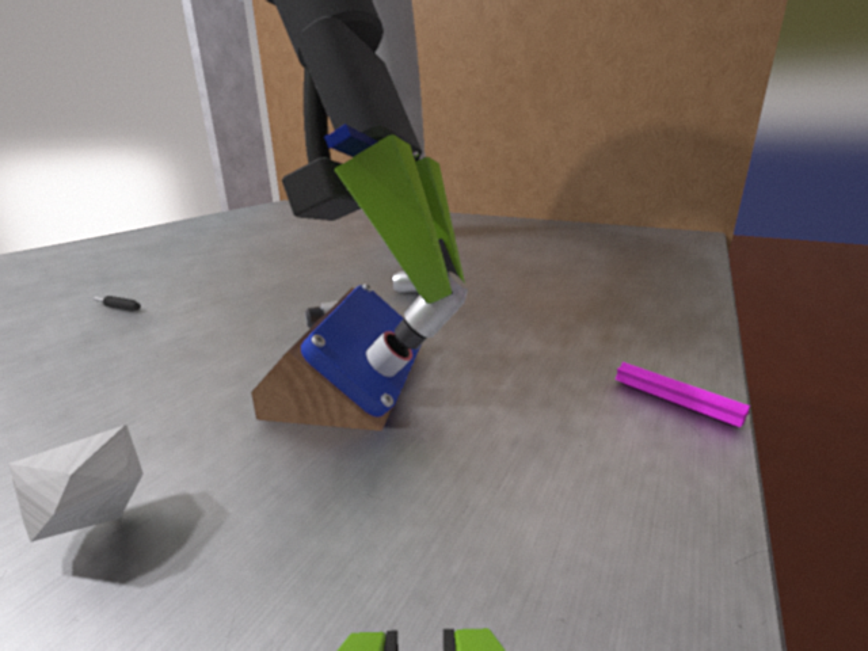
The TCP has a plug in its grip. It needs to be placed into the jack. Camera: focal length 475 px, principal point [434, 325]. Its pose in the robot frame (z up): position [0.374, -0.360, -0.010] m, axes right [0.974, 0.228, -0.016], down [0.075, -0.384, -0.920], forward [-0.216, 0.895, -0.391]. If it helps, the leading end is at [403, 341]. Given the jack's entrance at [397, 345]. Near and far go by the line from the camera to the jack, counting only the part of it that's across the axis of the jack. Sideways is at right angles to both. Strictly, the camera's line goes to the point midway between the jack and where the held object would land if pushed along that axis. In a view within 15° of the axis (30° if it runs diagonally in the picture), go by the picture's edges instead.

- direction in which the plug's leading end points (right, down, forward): [-0.64, 0.70, 0.32]
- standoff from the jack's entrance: 4 mm
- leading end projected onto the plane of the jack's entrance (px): [399, 345]
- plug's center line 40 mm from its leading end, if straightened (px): [450, 295]
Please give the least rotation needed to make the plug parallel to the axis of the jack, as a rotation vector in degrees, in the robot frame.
[4, 3, -4]
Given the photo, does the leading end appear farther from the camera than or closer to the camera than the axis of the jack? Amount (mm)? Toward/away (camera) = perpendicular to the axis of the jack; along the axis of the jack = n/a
farther, 2 mm
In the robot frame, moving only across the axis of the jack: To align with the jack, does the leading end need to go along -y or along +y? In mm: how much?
-y, 2 mm
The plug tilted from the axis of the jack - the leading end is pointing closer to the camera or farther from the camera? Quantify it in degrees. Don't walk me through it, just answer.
closer, 5°
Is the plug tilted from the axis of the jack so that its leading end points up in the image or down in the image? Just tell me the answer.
down
